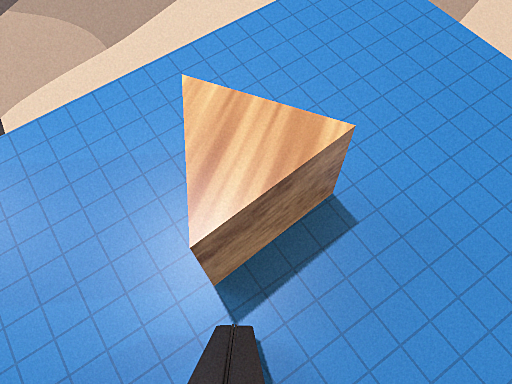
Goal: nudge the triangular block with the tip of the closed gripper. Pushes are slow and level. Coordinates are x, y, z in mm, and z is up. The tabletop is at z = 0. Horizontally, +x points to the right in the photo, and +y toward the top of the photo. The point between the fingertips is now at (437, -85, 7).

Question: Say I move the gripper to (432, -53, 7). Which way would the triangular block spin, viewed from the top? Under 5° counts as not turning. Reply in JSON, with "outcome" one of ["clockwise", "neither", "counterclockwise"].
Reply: {"outcome": "clockwise"}
